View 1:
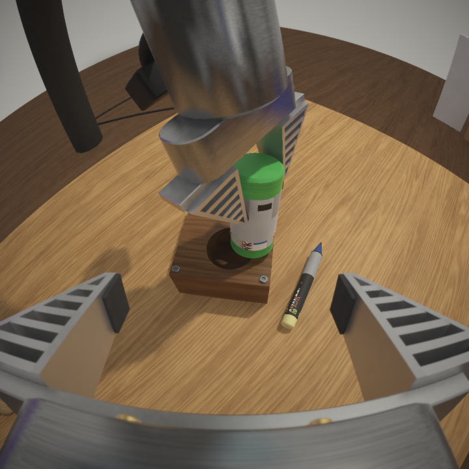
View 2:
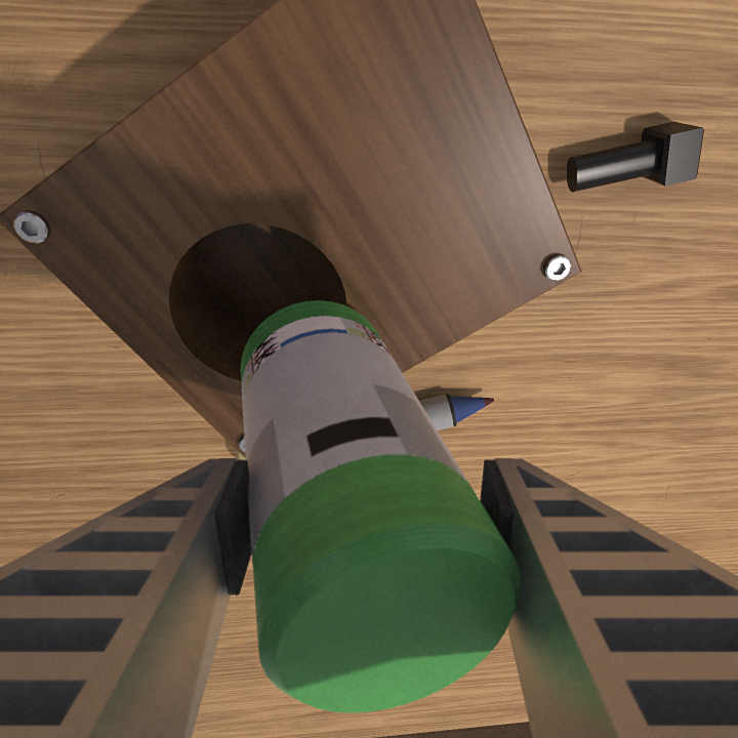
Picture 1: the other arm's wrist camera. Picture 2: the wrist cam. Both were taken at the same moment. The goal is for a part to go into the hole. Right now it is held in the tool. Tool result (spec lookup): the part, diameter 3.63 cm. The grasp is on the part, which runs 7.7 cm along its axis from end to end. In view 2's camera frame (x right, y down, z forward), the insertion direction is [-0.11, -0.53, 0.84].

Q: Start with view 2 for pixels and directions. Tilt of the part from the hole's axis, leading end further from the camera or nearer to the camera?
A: Further
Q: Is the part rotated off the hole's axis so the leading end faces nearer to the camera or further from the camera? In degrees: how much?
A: Further, 4 deg
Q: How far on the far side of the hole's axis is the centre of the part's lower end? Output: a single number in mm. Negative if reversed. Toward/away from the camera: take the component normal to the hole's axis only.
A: 11
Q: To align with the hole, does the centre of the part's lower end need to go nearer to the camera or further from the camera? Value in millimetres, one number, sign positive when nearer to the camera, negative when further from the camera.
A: 11
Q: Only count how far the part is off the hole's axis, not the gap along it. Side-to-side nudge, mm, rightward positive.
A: -14 mm
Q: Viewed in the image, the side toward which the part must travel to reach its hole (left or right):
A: Left
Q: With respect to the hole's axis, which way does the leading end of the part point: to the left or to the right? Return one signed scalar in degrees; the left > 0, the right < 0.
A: 8
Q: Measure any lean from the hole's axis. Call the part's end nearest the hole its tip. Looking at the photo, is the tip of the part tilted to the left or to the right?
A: To the left.
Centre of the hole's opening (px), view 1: [230, 247]
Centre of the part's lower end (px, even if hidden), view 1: [251, 243]
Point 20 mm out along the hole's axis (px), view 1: [229, 234]
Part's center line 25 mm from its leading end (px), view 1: [253, 221]
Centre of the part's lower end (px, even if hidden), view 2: [313, 364]
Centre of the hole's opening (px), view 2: [260, 310]
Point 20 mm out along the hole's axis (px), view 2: [253, 350]
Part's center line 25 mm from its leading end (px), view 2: [330, 418]
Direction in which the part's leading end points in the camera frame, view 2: [-0.25, -0.48, 0.84]
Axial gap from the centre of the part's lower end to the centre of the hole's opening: 5 mm
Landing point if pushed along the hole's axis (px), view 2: [313, 355]
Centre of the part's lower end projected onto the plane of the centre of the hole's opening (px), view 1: [251, 246]
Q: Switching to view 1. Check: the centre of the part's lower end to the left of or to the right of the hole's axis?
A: Right
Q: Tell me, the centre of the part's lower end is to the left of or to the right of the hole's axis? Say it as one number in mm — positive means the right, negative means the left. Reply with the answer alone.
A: 18
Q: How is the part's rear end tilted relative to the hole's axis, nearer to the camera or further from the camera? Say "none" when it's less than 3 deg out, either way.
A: Further
